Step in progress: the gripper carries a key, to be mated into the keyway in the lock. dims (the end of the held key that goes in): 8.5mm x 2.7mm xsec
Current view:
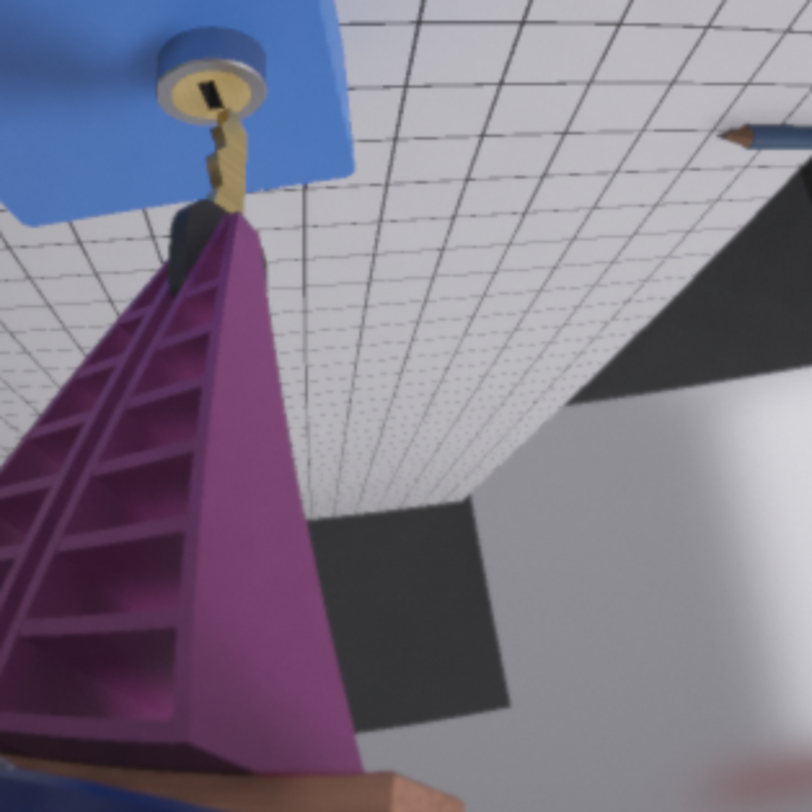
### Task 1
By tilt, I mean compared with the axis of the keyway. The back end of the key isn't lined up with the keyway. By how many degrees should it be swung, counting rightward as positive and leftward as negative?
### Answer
+4°
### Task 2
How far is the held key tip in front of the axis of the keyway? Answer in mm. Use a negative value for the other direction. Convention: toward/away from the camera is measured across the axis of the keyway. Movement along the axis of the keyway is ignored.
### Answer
-1.2
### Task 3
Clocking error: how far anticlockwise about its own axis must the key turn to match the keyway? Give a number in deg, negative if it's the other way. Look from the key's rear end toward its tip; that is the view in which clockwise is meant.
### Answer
-26
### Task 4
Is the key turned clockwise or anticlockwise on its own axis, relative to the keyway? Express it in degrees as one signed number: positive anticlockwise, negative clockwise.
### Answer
26
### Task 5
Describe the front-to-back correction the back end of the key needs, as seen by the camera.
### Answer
Leaning away from the camera
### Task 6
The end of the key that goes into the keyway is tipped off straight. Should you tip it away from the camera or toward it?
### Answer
toward
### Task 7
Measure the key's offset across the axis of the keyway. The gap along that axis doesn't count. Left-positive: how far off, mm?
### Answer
-3.0 mm
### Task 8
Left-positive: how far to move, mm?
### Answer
3.0 mm
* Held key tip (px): (227, 113)
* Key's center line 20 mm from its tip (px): (222, 208)
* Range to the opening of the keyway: 15.5 cm
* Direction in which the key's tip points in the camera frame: [-0.15, -0.86, 0.49]
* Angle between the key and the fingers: 21°
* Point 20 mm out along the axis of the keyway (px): (211, 193)
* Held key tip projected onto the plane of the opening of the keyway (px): (227, 99)
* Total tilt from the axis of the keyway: 6°
